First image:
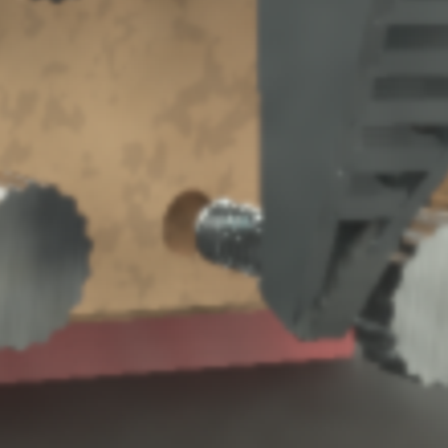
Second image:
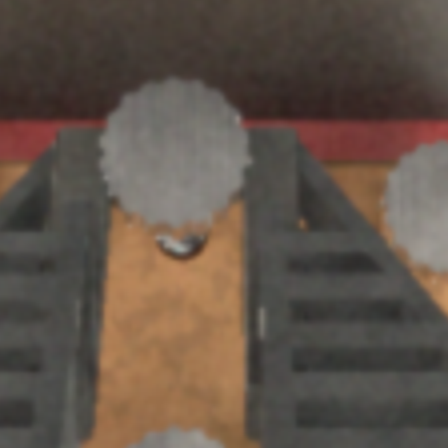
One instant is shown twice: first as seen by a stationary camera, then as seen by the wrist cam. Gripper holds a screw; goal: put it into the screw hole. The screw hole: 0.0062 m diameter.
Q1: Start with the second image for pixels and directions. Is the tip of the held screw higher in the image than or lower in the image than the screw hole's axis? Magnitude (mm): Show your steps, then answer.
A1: Tip at [181, 226], screw hole at [182, 233]
Gap along the axis ≈ 4.0 mm
Pushed straight in, it lands at [182, 234]
Its miss has a component of 0.7 px toward the bottom of the picture
Scale that way ≈ 8.85 px/mm
Offset = 0.7 / 8.85 = 0.1 mm
Answer: lower, 0.1 mm
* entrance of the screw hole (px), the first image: [188, 223]
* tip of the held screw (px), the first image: [217, 231]
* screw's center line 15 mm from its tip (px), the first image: [332, 265]
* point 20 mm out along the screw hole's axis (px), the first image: [340, 269]
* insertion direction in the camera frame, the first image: [-0.61, -0.25, 0.75]
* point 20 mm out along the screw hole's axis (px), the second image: [177, 188]
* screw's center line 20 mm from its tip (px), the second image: [176, 178]
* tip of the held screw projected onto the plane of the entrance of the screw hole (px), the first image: [188, 222]
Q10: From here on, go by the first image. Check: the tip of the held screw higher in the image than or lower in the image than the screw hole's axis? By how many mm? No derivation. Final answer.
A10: higher, 0.1 mm
